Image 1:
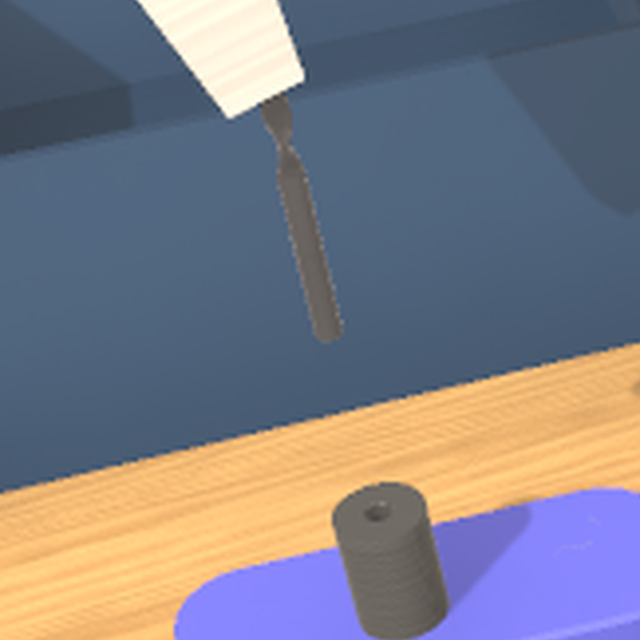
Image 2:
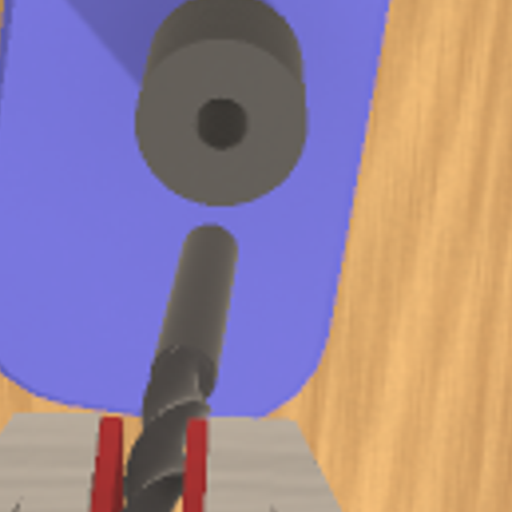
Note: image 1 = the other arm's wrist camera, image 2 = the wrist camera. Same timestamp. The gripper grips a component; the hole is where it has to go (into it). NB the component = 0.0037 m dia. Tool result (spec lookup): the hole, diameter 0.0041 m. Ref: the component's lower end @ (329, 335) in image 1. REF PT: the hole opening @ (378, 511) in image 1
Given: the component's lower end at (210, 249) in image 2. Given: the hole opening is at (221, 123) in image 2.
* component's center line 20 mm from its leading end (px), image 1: (297, 203)
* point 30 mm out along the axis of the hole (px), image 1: (334, 338)
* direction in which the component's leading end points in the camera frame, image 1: [0.10, 0.80, 0.59]
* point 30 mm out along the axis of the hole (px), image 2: (213, 240)
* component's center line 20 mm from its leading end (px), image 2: (188, 353)
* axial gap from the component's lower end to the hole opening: 30.4 mm
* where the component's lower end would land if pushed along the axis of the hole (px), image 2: (218, 129)
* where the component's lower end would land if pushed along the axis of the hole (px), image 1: (375, 512)

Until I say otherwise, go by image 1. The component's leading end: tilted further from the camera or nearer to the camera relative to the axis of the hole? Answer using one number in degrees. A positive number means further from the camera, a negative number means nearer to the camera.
-2
